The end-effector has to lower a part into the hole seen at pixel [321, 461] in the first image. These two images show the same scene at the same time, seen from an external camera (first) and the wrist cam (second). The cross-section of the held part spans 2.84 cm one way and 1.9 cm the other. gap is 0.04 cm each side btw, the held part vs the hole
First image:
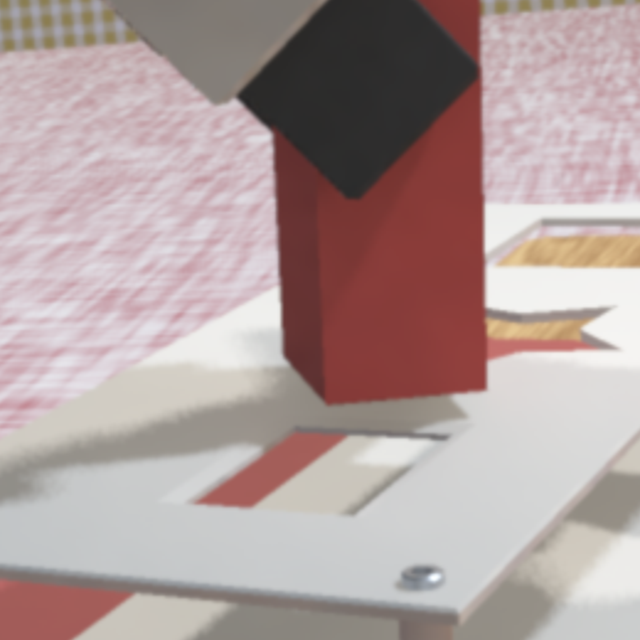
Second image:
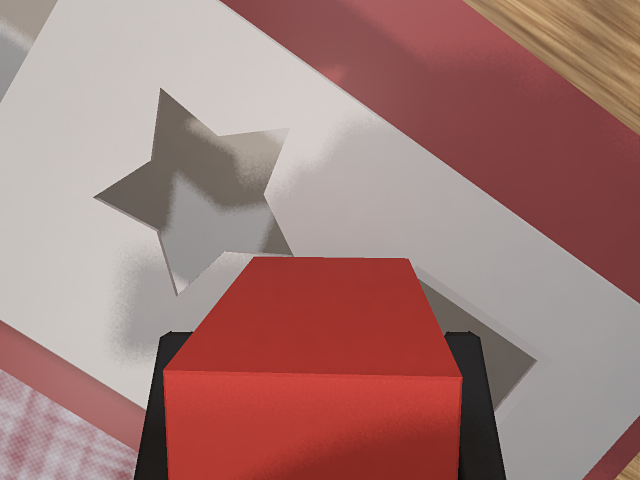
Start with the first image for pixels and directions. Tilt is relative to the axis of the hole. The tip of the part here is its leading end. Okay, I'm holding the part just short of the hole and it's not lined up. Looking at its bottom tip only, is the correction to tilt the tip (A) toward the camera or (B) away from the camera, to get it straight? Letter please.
B
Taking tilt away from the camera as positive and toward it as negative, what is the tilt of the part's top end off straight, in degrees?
+3°
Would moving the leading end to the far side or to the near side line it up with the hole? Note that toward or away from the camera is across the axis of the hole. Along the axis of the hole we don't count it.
Near side
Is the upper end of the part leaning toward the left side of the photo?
No
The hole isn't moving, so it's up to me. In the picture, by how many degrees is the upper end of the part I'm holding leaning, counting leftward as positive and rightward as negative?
-2°
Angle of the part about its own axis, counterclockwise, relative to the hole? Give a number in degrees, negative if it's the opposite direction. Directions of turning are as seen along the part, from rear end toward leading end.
35
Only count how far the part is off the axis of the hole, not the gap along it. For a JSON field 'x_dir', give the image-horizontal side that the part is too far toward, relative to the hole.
right
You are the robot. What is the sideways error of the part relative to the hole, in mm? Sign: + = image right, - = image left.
+7 mm
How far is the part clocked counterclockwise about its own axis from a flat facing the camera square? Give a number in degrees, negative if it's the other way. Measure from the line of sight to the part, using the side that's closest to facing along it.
12
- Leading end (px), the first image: x=380, y=374
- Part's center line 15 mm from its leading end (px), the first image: x=375, y=252
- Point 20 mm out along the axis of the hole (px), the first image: x=308, y=285
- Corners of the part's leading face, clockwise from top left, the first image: x=282, y=358, x=428, y=345, x=488, y=391, x=325, y=406
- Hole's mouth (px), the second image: x=448, y=361
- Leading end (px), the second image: x=330, y=306
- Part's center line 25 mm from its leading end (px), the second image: x=324, y=356
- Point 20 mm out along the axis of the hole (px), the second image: x=472, y=412
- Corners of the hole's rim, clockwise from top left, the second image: x=418, y=279, x=539, y=362, x=475, y=438, x=357, y=359
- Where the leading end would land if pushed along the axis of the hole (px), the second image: x=330, y=302
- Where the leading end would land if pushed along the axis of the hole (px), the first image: x=381, y=396
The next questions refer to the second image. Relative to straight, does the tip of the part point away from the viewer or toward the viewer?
away
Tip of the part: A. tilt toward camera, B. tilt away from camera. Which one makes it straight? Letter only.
A
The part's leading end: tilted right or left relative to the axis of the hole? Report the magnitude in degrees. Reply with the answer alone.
Right, 2°
